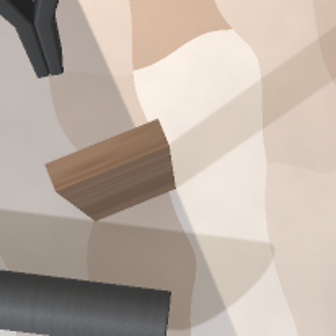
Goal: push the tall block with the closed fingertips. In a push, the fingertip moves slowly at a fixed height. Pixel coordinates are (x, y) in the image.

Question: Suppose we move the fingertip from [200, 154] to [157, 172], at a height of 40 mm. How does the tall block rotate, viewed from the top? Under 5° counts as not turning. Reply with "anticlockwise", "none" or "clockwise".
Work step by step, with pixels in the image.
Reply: In the image, it goes mostly left.
The center of mass is at [121, 178]. Projected to the push's height, it's at [125, 185].
The push's line passes through the center of mass.
Pushing left, through the center of mass, slides it with almost no turn.
Answer: none
